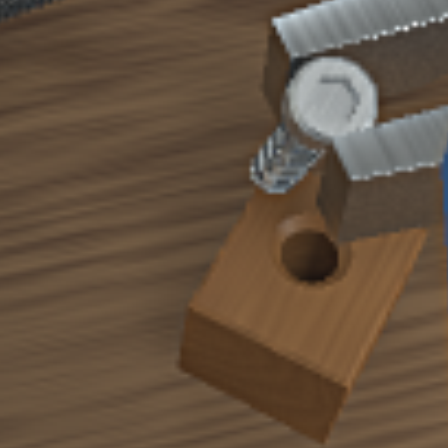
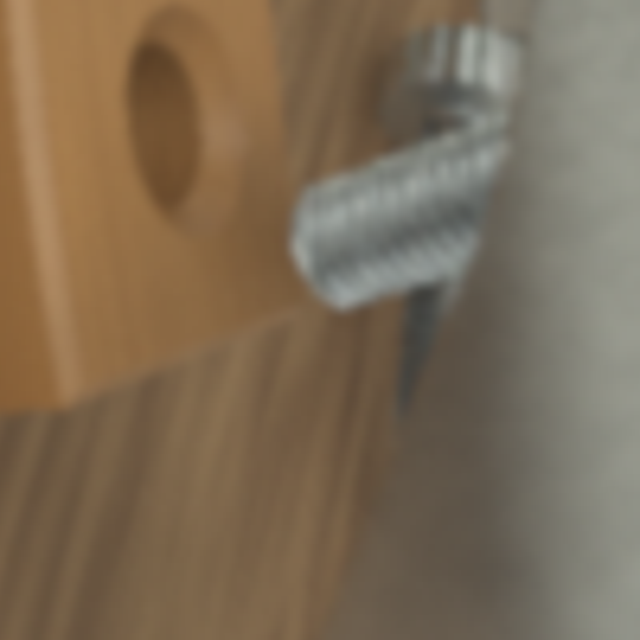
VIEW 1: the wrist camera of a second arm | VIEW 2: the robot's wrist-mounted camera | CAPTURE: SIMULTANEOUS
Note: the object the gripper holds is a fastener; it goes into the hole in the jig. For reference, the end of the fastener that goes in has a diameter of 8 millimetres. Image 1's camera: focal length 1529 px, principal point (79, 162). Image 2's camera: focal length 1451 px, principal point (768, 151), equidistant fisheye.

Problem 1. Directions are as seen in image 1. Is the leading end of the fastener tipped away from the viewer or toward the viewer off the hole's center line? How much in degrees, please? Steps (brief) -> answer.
Leading end at (275, 171)
30 mm back along its center line: (316, 121)
If it were straight, that would be at (299, 69)
The difference has a component of 41.1 px toward the viewer
At about 5.83 px/mm, that's 41.1 / 5.83 = 7.0 mm
Its back end leans asin(7.0 / 30) = 13° that way, so its leading end points away from the viewer
Final answer: 13° away
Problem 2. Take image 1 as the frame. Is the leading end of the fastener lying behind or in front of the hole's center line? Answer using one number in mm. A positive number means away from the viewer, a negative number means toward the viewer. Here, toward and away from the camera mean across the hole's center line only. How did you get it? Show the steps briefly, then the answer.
Image 1: leading end at (275, 171), hole at (311, 250)
Image 2: leading end at (329, 247), hole at (189, 120)
Let g be the gap along the axis, d the offset away from image 1's camera, and s the offset to the right in image 1
s ≈ -8.8 mm
In image 1 it looks 10.6 mm out along the axis: 0.47 g + 0.88 d + 0.03 s = 10.6
In image 2 it looks 7.6 mm out along the axis: 0.86 g + 0.1 d - 0.49 s = 7.6
Solving: g = 2.5 mm, d = 11.0 mm
Final answer: 11.0
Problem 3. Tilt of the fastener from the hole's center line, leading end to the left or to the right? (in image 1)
left
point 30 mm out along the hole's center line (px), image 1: (339, 156)
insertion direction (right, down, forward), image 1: [0.00, 0.50, 0.87]
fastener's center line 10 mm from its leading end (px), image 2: (456, 202)
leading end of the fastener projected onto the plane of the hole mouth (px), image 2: (293, 250)
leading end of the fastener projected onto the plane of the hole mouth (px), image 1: (273, 178)
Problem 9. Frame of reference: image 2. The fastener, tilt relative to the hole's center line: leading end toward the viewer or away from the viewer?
away
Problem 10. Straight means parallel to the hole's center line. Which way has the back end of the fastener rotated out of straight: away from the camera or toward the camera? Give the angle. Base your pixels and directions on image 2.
Toward the camera, 12°
